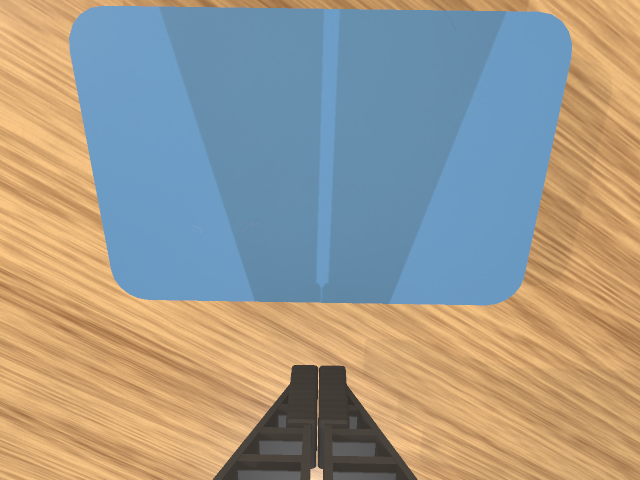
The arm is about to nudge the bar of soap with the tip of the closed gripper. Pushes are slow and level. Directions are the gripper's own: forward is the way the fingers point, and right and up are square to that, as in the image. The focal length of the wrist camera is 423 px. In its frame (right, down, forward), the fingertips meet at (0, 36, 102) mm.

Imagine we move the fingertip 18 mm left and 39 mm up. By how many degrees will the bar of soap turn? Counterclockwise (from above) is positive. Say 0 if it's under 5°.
-19

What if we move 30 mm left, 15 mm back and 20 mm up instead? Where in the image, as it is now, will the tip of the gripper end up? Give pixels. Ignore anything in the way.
(160, 357)

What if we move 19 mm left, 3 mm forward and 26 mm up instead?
(238, 282)
